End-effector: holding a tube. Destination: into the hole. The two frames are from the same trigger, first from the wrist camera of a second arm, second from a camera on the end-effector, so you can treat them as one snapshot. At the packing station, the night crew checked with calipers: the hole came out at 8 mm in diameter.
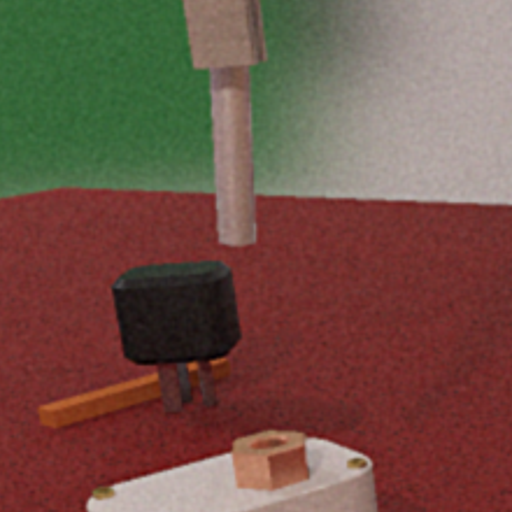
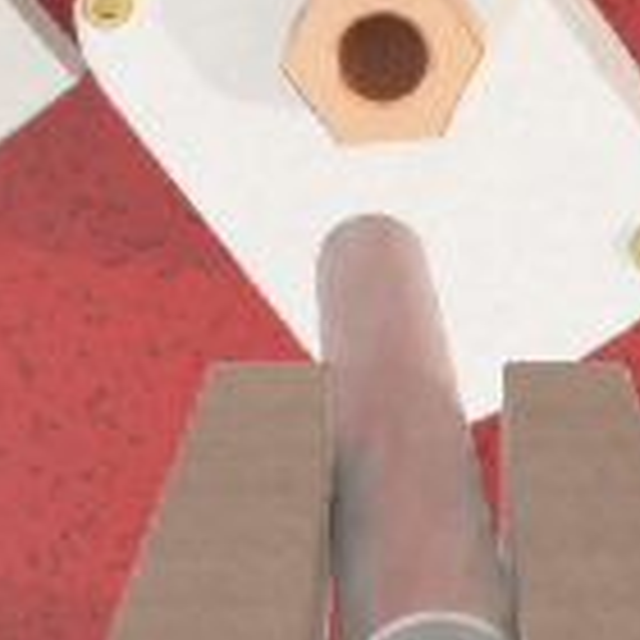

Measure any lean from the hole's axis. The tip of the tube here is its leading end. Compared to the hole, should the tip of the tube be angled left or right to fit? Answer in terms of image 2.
Right.
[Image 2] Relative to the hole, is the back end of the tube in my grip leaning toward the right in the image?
Yes
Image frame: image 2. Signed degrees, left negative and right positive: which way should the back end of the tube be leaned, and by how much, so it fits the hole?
-4°
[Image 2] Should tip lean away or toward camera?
toward
